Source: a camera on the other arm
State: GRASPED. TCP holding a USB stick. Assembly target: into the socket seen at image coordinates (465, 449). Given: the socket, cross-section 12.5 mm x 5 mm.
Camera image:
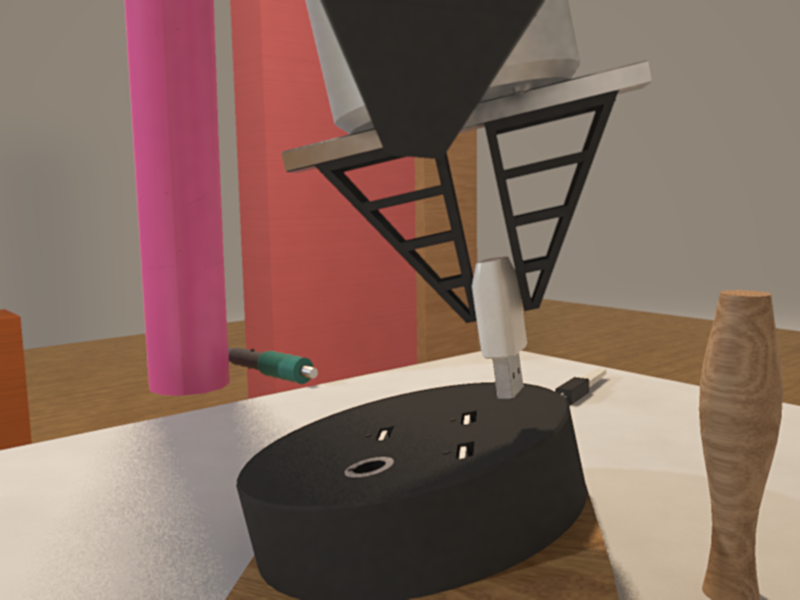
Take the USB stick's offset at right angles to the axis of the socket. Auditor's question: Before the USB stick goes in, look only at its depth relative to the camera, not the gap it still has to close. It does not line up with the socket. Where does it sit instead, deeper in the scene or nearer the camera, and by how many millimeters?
Deeper in the scene, 7 mm
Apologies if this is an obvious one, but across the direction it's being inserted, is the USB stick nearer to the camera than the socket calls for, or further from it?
further
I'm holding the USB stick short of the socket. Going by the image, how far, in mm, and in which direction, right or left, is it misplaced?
16 mm, right
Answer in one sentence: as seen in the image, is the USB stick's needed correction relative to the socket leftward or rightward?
Its needed correction is leftward.
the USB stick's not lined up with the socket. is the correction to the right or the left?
to the left
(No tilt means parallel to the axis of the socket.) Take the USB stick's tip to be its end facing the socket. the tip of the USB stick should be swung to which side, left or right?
right
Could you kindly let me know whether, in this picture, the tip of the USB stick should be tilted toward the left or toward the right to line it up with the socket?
The tip should be tilted toward the right.
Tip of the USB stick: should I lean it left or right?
Right.
